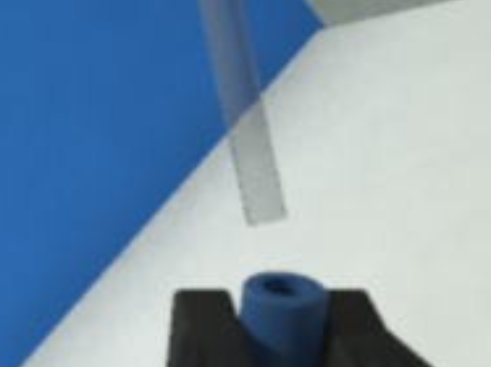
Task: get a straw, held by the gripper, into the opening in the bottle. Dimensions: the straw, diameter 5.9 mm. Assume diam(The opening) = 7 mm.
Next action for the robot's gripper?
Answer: Tilt the straw's back end 19 deg right and 22 deg toward the camera, pivoting on its tip. Shift the straw 3.6 mm right and 2.4 mm away from the camera. Then guide it straight in.
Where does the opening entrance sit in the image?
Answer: [284, 286]
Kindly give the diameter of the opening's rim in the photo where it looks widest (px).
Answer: 47 px
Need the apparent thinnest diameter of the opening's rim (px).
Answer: 19 px
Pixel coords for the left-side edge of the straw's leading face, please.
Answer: [247, 227]
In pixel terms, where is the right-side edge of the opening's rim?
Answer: [308, 289]
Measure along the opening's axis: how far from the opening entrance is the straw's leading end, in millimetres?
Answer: 10.9 mm
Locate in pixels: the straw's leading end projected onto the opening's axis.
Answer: [293, 219]
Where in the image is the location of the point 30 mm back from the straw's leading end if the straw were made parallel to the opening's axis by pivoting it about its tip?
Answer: [293, 9]
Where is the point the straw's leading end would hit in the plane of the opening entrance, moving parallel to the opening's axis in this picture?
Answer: [259, 290]
